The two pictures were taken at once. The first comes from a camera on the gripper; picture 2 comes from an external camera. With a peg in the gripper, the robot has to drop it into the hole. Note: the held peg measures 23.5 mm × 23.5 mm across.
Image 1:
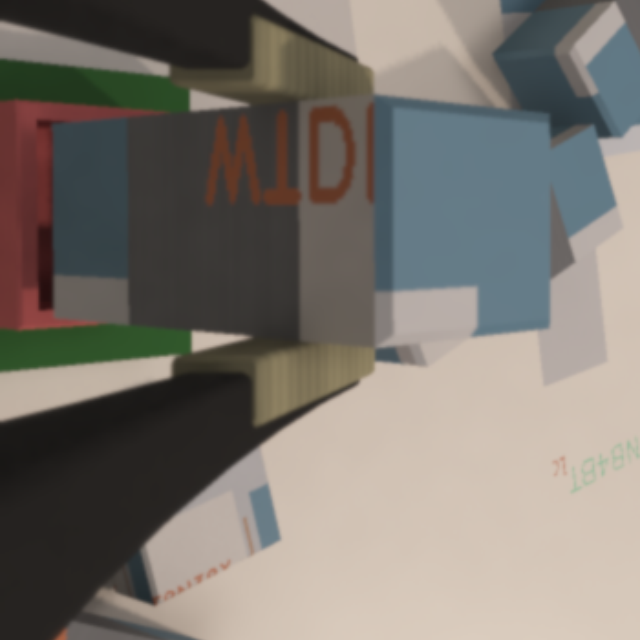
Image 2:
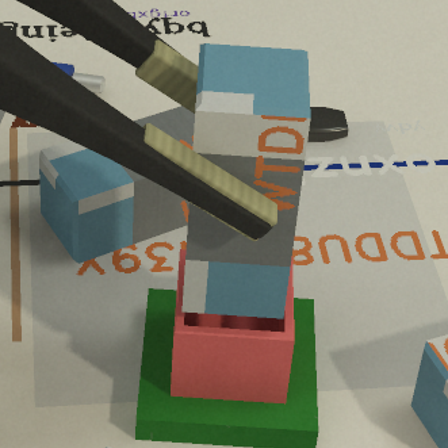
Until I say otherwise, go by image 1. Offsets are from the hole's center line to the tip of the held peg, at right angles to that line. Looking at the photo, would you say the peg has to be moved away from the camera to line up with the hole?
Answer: Yes
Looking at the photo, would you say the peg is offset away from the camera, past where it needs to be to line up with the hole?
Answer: No
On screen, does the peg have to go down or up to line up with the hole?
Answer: Up
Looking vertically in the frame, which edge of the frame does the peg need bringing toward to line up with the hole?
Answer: The top edge
